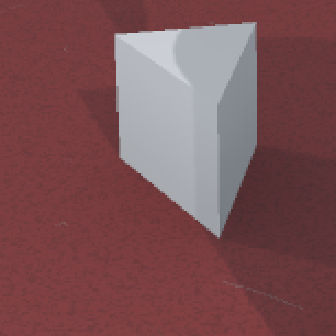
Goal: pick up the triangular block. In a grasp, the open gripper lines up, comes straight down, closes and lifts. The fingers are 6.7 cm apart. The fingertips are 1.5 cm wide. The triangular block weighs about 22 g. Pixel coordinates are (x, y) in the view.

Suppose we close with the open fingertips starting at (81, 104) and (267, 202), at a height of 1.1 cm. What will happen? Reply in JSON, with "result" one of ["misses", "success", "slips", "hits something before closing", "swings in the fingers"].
{"result": "success"}
